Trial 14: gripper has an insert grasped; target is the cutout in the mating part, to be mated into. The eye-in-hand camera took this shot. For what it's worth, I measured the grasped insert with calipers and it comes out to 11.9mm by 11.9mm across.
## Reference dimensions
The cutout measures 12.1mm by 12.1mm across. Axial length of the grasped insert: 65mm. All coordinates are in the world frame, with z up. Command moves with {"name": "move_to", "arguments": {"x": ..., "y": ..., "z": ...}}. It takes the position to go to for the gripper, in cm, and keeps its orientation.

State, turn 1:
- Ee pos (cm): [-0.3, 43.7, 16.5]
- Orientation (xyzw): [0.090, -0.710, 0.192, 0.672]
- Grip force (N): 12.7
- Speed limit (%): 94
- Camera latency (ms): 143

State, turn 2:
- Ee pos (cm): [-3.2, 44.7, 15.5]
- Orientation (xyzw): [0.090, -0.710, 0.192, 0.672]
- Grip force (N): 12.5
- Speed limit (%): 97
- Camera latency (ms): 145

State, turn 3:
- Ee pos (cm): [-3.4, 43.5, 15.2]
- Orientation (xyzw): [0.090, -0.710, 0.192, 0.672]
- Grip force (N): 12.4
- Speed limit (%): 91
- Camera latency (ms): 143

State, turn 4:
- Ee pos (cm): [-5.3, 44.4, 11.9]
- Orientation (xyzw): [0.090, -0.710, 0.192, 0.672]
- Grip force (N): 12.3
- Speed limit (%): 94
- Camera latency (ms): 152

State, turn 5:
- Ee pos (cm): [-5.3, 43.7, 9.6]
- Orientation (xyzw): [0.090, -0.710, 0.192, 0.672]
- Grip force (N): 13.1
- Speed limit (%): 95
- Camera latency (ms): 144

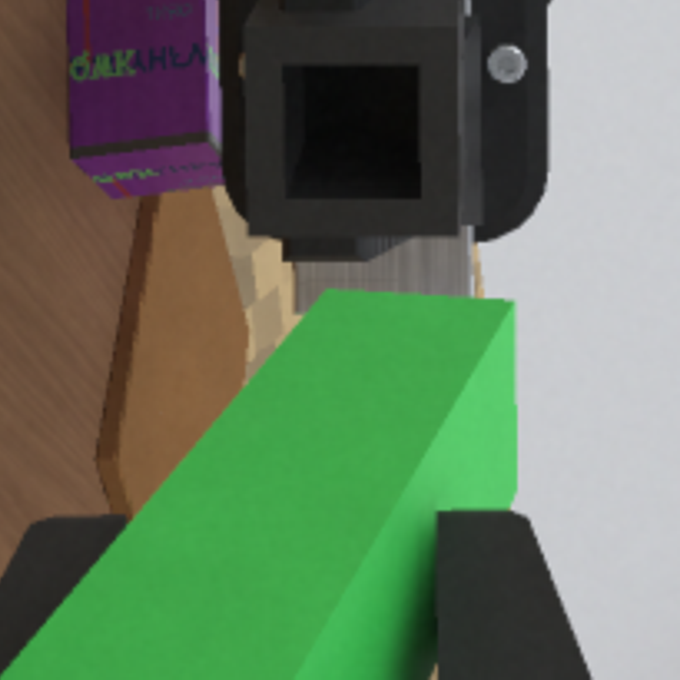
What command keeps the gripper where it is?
{"name": "move_to", "arguments": {"x": -5.3, "y": 43.7, "z": 9.6}}
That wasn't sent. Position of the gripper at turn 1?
[-0.3, 43.7, 16.5]
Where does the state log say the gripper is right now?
[-5.3, 43.7, 9.6]
